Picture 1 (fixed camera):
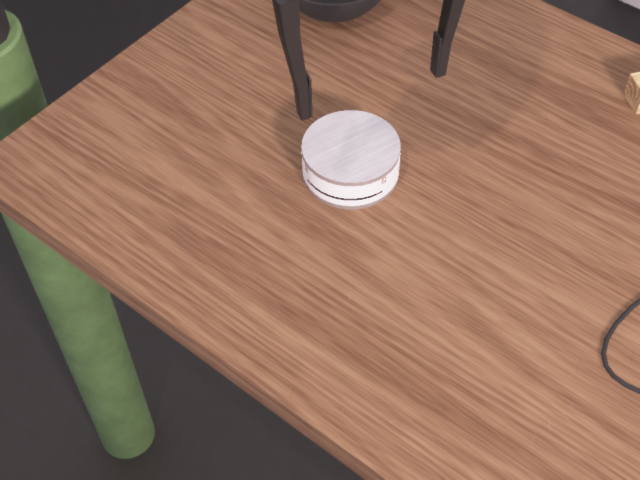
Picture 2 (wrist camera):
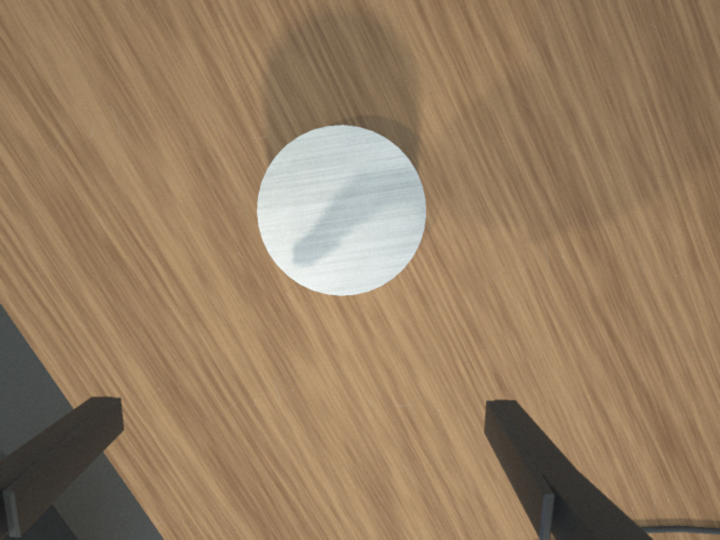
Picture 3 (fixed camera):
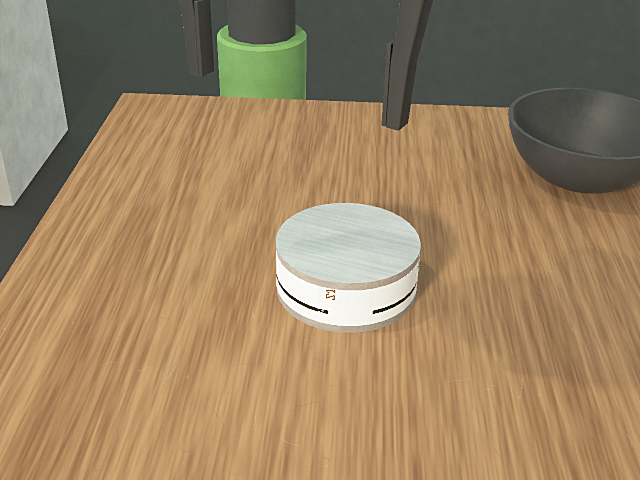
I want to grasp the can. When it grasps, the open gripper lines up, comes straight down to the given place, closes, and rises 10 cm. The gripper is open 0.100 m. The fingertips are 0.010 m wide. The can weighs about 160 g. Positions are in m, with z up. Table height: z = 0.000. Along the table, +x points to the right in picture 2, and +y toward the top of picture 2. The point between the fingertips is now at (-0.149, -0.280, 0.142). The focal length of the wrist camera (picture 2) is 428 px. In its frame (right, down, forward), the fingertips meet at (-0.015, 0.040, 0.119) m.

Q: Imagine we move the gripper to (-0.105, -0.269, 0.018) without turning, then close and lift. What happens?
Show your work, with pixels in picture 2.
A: Open fingertips: (322, 281) and (500, 283)
Their height above the table: 0.018 m
Way in: a finger hits the can at (318, 291).
Answer: A finger hits the can on the way in.
